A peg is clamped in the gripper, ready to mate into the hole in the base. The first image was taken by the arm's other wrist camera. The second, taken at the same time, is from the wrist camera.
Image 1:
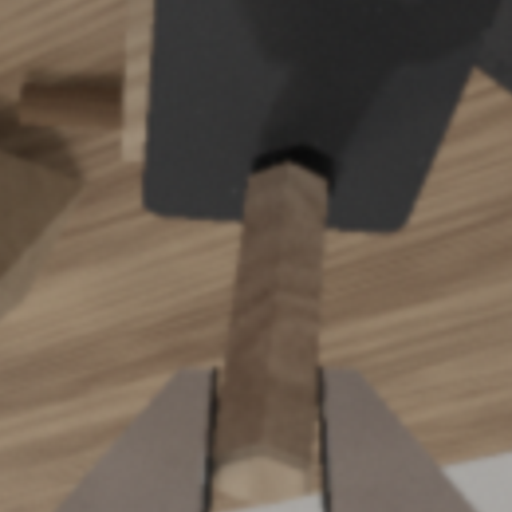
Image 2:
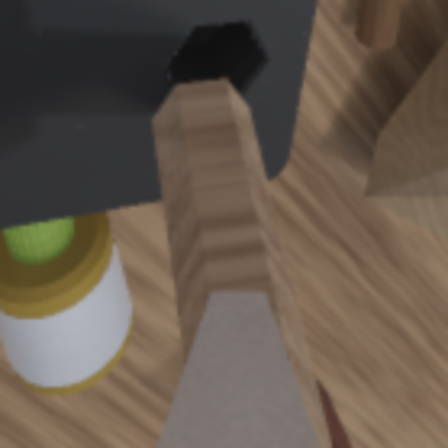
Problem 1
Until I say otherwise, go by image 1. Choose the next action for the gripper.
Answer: Swing the peg's rear end 4° to the right and 10° away from the viewer, pivoting on its tip. Roll it 8° clockwise, as seen from its rear end. Shift the peg 1.1 mm to the right and 4.6 mm away from the viewer. Then guide it straight in.
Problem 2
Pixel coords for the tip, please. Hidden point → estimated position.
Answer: (288, 191)
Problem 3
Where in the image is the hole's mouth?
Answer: (295, 176)
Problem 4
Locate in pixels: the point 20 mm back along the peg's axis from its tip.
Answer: (278, 293)
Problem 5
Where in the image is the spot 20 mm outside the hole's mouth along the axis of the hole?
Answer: (296, 287)
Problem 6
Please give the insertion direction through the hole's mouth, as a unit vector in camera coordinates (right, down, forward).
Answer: [0.00, -0.80, 0.61]
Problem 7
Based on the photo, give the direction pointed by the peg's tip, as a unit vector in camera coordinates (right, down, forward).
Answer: [0.07, -0.68, 0.73]
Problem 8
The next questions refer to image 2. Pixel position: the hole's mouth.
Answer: (216, 65)
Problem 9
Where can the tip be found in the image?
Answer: (199, 108)
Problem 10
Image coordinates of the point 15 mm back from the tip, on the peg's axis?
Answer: (217, 200)
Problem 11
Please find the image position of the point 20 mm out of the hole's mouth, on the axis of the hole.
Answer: (268, 166)
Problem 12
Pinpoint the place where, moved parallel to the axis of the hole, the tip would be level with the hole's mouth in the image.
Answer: (186, 80)
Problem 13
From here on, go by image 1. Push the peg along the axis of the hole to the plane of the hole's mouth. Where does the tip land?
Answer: (287, 158)
